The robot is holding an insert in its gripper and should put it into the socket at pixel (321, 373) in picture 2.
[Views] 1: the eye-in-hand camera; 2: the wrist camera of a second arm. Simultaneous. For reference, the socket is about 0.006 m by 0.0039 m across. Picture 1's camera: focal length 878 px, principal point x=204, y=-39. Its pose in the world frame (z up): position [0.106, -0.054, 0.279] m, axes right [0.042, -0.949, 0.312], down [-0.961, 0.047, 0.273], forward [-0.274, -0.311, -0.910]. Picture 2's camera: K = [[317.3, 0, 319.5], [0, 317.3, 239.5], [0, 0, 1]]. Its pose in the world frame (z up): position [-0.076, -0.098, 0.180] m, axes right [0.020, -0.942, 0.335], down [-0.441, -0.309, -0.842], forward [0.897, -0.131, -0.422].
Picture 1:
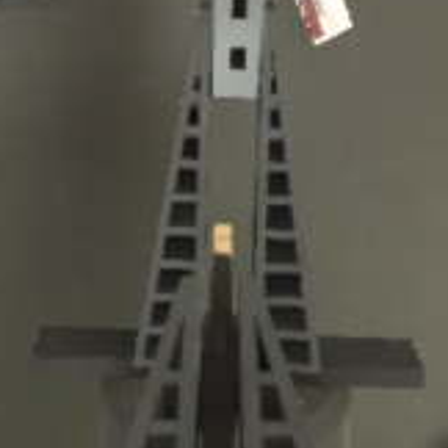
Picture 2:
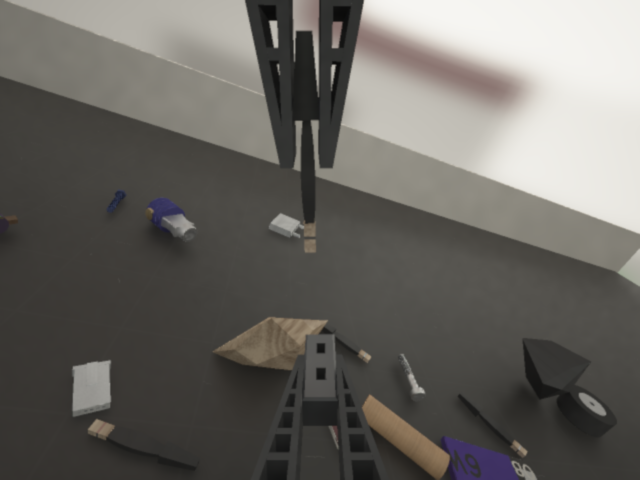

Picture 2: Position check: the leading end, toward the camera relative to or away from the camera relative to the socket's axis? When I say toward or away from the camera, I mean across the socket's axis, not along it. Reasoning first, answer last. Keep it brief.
Picture 2: leading end at x=310, y=248, socket at x=321, y=373
Picture 1: leading end at x=223, y=236, socket at x=237, y=58
Let g be the gap along the axis, d the offset away from picture 2's camera, and s the offset to the right in picture 2
s ≈ -3.5 mm
In picture 2 it looks 34.2 mm out along the axis: 0.66 g + 0.76 d + 0.01 s = 34.2
In picture 1 it looks 34.6 mm out along the axis: 0.38 g - 0.92 d + 0.05 s = 34.6
Solving: g = 64.6 mm, d = -11.1 mm
=> Toward
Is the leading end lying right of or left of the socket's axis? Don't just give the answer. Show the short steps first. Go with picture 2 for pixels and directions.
Leading end at x=310, y=248, socket at x=321, y=373
Gap along the axis ≈ 65.0 mm
Pushed straight in, it lands at x=312, y=397
Its miss has a component of 8.6 px left
Scale that way ≈ 2.49 px/mm
Offset = 8.6 / 2.49 = 3.5 mm
=> Left
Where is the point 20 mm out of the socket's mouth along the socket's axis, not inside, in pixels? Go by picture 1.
x=238, y=90
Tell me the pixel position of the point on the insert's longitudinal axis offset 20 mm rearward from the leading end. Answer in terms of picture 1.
x=221, y=303
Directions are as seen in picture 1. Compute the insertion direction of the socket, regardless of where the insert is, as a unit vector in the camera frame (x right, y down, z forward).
[0.02, -0.27, 0.96]
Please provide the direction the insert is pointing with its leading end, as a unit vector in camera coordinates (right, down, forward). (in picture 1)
[0.04, -0.28, 0.96]
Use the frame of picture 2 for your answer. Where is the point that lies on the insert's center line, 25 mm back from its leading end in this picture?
x=307, y=163
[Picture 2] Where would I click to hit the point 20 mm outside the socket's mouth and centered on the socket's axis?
x=321, y=337
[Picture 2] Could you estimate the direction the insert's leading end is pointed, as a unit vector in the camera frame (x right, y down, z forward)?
[0.01, 0.89, 0.45]
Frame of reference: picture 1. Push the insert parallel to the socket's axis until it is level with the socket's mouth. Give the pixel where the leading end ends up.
x=224, y=97
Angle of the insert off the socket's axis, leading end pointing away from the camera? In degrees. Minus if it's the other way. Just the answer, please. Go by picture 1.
-1
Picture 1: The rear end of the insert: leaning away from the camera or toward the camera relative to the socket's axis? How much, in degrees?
1 deg away
